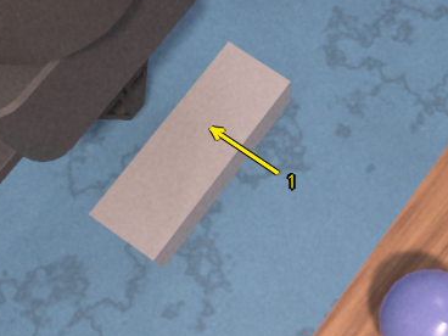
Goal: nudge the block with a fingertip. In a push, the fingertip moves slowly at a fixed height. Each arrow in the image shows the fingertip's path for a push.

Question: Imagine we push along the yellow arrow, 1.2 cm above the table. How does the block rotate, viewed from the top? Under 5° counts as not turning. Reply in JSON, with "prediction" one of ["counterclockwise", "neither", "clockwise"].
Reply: {"prediction": "counterclockwise"}
